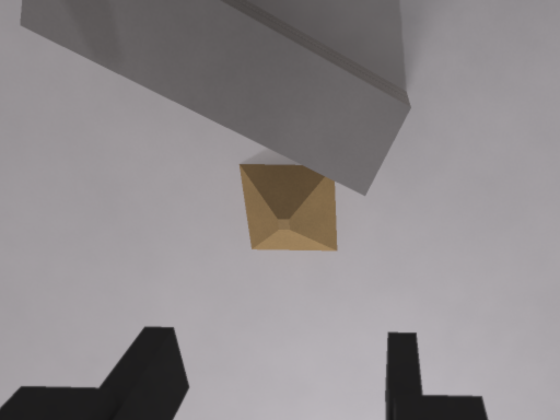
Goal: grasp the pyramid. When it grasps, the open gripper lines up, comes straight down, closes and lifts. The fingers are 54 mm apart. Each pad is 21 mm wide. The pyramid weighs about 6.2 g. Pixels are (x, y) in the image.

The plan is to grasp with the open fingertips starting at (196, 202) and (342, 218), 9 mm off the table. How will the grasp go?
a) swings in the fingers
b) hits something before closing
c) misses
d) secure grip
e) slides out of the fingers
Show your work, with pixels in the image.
Way in: clear.
The fingers overlap it by 6 mm from their tips.
They meet a corner or a slope.
That's too steep for friction to hold.
Answer: e
